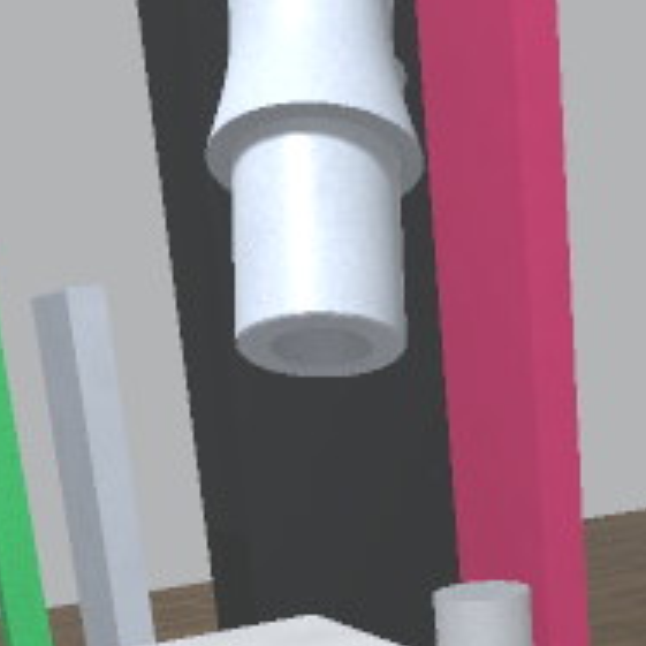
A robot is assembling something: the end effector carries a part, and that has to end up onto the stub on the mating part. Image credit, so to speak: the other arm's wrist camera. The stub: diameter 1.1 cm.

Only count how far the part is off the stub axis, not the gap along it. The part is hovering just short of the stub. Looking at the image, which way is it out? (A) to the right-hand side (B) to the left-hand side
B

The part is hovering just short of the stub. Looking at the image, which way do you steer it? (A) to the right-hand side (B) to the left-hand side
A

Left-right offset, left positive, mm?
16 mm

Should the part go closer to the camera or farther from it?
Closer

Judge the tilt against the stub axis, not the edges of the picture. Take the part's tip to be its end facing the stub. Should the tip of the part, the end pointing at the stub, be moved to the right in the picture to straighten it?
Yes

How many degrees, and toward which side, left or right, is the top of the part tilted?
3 degrees, right

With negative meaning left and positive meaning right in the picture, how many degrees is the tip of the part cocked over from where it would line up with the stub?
-3°

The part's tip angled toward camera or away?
toward
